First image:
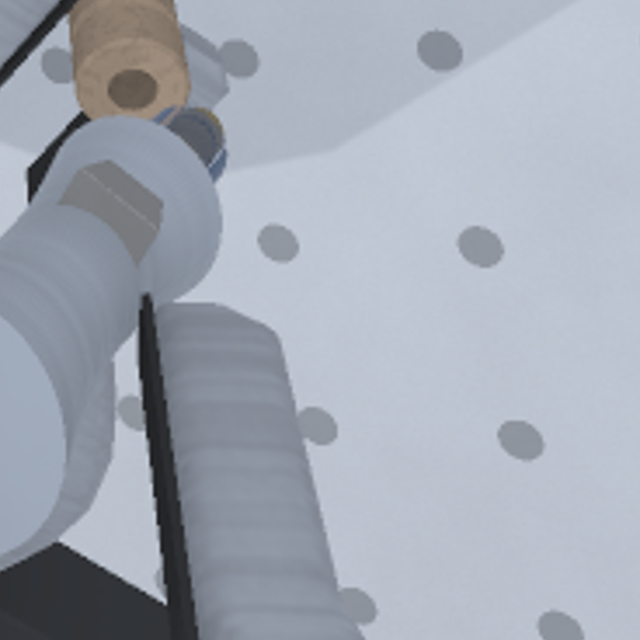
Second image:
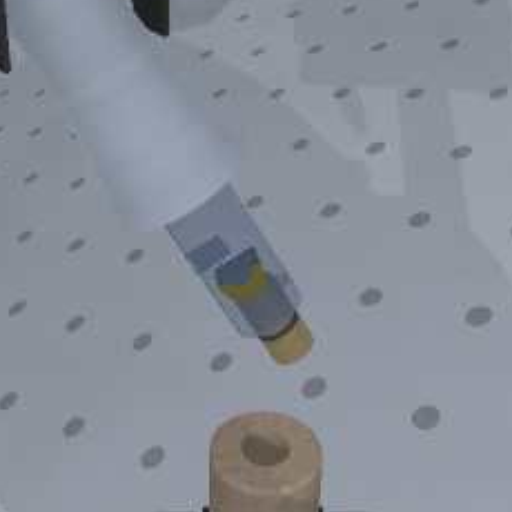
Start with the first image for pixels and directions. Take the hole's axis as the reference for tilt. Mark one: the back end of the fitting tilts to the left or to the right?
left
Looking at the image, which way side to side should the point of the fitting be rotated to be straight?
Left
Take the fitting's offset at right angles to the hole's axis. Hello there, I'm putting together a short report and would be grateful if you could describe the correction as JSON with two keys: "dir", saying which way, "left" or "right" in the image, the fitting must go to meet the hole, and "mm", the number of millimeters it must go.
{"dir": "left", "mm": 5.1}
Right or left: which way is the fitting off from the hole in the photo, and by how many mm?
Right, 5.1 mm
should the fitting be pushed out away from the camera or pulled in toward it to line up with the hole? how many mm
pushed out away from the camera, 1.0 mm
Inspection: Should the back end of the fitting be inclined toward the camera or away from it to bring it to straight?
The back end should be inclined 27° away from the camera.
